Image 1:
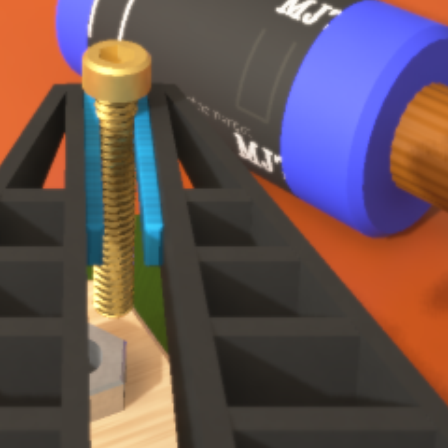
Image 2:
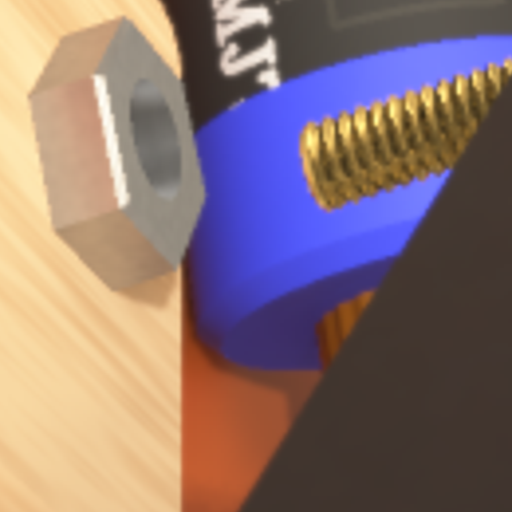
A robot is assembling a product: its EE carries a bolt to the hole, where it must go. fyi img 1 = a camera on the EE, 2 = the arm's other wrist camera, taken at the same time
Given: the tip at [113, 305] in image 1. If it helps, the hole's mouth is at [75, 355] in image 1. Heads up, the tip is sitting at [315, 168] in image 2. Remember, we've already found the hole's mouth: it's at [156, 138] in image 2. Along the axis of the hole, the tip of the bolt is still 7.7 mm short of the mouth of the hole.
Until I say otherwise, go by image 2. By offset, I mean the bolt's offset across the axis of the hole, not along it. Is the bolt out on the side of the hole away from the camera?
Yes

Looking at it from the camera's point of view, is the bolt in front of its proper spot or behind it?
behind
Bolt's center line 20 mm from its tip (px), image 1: [115, 156]
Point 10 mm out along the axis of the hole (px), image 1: [76, 285]
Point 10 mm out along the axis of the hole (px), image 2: [325, 82]
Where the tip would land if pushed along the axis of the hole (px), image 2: [185, 210]
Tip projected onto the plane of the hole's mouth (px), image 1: [112, 359]
